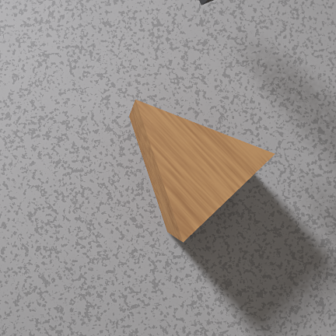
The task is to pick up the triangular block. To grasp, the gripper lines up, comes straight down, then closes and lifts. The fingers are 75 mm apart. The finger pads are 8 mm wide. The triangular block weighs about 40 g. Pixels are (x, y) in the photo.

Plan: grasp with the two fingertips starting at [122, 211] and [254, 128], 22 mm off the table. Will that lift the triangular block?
Yes
